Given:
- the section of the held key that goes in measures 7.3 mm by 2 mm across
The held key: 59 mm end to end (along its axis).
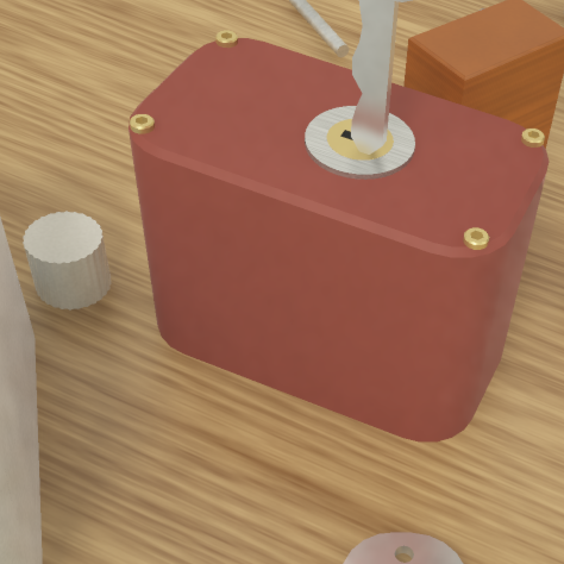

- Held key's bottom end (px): (366, 150)
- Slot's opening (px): (360, 139)
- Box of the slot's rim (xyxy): [339, 129, 380, 148]
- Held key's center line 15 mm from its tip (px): (371, 83)
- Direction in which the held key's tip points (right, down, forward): [-0.09, 0.61, 0.78]
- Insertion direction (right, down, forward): [-0.09, 0.61, 0.78]
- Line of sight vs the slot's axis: 53°

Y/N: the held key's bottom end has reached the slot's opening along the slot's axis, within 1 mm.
Yes
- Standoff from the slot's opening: 0.2 mm
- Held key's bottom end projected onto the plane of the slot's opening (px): (366, 150)
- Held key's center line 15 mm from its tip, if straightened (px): (371, 83)

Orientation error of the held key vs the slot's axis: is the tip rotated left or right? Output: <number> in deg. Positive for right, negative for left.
0

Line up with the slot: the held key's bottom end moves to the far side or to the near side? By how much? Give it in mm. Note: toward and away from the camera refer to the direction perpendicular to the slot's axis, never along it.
3.6 mm to the far side

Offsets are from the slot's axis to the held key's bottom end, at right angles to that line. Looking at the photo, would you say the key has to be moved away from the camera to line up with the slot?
Yes

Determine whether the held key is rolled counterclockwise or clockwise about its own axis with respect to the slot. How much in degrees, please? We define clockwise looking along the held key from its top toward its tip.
0°
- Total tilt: 0°
